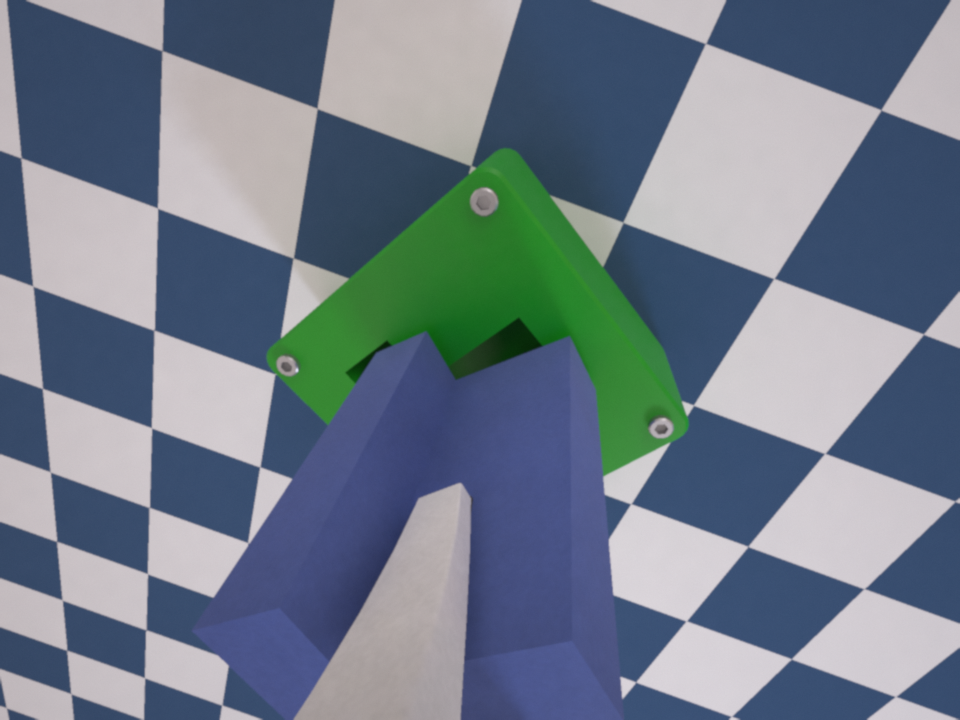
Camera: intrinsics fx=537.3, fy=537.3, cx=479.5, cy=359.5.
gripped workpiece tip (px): (497, 394)
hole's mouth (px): (468, 391)
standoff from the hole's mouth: 2.1 mm
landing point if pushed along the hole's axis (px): (499, 389)
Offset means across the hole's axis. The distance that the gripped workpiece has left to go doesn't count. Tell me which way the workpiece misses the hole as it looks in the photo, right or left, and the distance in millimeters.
Right, 6.4 millimeters
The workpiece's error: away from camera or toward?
Toward the camera.
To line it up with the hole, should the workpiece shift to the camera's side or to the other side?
the other side
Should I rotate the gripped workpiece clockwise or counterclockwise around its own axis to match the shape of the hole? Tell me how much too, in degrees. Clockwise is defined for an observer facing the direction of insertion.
counterclockwise, 12°
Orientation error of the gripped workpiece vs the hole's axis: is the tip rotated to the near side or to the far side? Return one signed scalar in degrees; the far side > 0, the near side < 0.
-2
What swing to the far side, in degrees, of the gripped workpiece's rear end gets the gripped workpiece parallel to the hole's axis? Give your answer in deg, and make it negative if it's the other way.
-2
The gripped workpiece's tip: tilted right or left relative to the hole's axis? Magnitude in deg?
left, 1°
